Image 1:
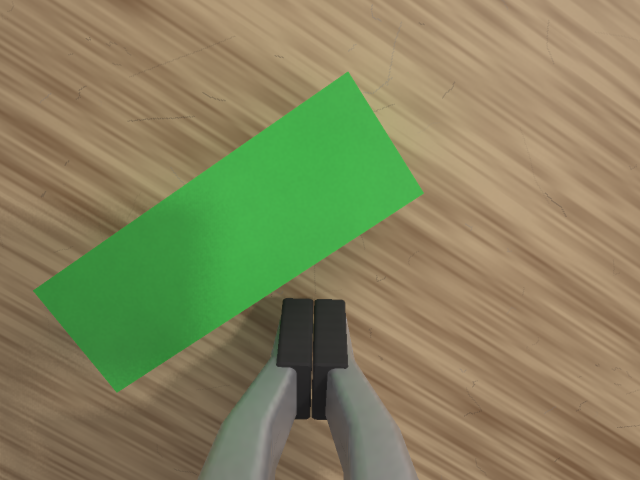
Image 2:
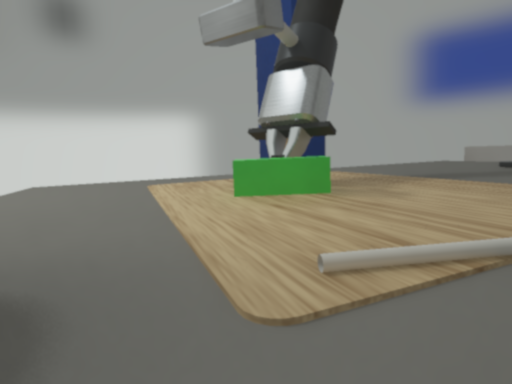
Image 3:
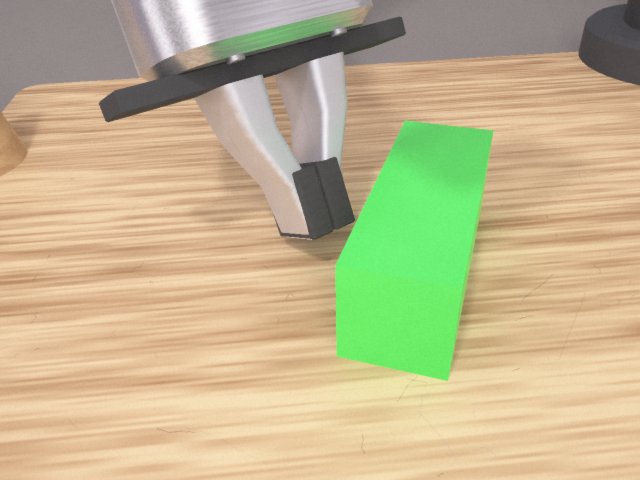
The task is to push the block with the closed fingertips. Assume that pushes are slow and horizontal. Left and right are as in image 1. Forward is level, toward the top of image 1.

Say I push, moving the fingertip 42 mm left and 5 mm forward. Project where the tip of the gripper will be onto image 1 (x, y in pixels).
[157, 310]

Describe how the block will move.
It slides, and turns clockwise by about 20° (seen from above).
